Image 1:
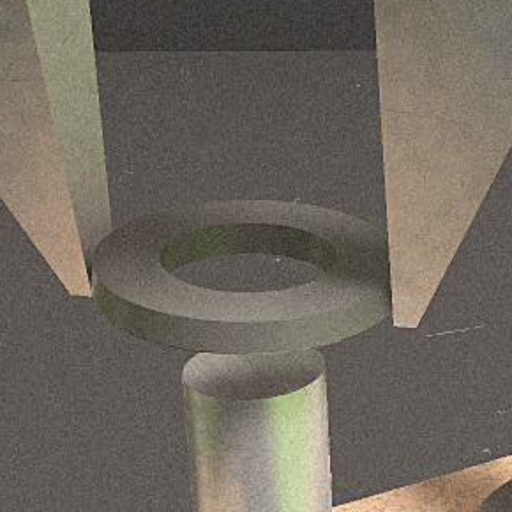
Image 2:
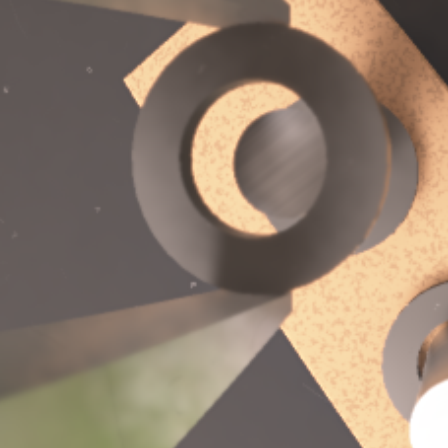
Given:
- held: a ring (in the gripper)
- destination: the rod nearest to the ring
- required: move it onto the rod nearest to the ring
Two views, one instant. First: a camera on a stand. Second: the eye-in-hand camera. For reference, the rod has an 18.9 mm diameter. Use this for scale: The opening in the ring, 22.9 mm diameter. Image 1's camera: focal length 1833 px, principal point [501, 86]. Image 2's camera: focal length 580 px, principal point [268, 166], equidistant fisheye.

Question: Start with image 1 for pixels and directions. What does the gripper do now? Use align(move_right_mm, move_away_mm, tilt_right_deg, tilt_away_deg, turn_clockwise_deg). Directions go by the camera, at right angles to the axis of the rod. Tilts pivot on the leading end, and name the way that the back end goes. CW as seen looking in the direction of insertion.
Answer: align(0.1, 0.2, -4, 1, 0)
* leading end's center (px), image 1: [248, 287]
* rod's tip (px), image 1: [254, 367]
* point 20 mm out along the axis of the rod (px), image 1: [245, 226]
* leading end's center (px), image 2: [259, 158]
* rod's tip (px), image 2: [283, 163]
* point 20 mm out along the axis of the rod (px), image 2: [241, 154]
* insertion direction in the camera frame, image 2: [0.32, 0.05, 0.95]
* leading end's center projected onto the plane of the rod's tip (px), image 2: [282, 163]
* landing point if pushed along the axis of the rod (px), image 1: [253, 368]
